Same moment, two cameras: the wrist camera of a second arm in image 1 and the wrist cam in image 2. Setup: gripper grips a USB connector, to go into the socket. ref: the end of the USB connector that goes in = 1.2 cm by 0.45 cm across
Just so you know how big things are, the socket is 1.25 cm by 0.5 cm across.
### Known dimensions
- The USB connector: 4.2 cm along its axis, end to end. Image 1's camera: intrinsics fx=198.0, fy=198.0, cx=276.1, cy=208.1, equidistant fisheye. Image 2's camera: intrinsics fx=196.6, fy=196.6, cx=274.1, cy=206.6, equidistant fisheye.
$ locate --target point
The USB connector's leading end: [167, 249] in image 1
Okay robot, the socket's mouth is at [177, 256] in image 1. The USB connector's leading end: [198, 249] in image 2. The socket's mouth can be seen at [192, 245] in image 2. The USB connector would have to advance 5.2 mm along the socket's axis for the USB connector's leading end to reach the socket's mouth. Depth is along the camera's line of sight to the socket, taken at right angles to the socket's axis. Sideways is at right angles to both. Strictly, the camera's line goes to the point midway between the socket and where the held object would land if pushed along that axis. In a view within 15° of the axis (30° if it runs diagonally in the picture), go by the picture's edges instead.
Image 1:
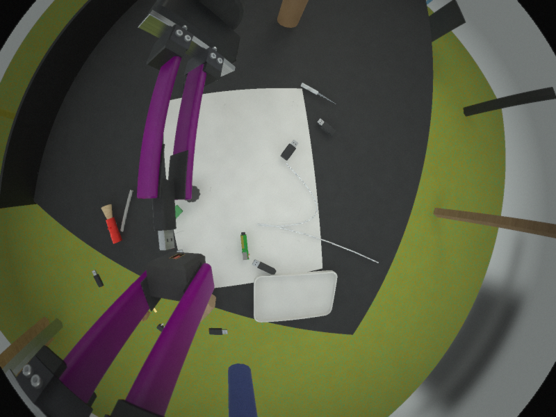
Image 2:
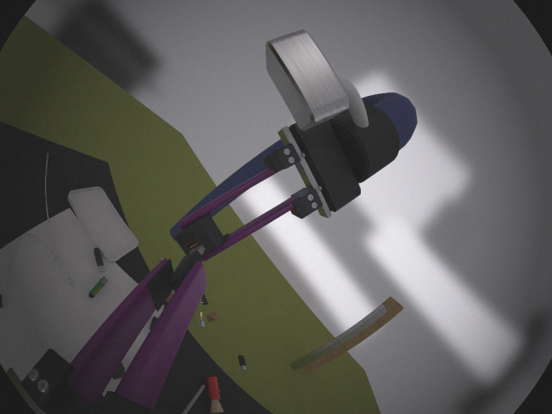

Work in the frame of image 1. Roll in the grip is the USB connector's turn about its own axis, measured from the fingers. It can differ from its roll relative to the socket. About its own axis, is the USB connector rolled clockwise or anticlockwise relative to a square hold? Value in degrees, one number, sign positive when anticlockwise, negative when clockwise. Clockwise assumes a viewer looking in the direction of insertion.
+29

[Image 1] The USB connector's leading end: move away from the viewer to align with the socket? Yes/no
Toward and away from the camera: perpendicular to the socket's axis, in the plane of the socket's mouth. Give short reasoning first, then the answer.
Image 1: leading end at [167, 249], socket at [177, 256]
Image 2: leading end at [198, 249], socket at [192, 245]
Let g be the gap along the axis, d the offset away from image 1's camera, and s the offset to the right in image 1
s ≈ -6.2 mm
In image 1 it looks 4.4 mm out along the axis: 0.97 g + 0.23 d + 0.01 s = 4.4
In image 2 it looks -0.3 mm out along the axis: 0.56 g + 0.81 d + 0.17 s = -0.3
Solving: g = 5.2 mm, d = -2.7 mm
Answer: yes

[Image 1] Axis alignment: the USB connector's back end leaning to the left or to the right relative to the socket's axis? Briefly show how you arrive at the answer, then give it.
Leading end at [167, 249]
30 mm back along its center line: [164, 200]
If it were straight, that would be at [166, 200]
The difference has a component of 2.4 px to the left
At about 1.55 px/mm, that's 2.4 / 1.55 = 1.5 mm
Its back end leans asin(1.5 / 30) = 3° that way, so its leading end points to the right
Answer: left

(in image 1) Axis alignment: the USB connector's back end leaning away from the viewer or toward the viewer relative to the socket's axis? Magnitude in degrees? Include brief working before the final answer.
If it were straight, the USB connector would be seen about 79° from end-on
It's seen about 85° from end-on
Its back end leans 85 - 79 = 6° away from the viewer, so its leading end points toward the viewer
Answer: away, 6°
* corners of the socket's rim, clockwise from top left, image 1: [169, 258], [178, 253], [185, 254], [176, 258]
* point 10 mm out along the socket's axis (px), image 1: [176, 240]
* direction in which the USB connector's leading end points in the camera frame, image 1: [0.09, 0.99, -0.06]
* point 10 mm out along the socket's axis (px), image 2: [188, 250]
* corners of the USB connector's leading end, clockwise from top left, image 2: [191, 250], [202, 244], [205, 248], [194, 254]
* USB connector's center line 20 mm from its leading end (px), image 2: [189, 264]
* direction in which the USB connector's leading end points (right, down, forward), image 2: [-0.01, -0.36, 0.93]
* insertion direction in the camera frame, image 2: [-0.02, -0.24, 0.97]
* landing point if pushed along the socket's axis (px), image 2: [200, 246]
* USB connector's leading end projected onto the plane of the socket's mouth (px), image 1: [168, 257]

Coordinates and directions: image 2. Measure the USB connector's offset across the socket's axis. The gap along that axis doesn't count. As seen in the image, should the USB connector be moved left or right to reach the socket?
Left
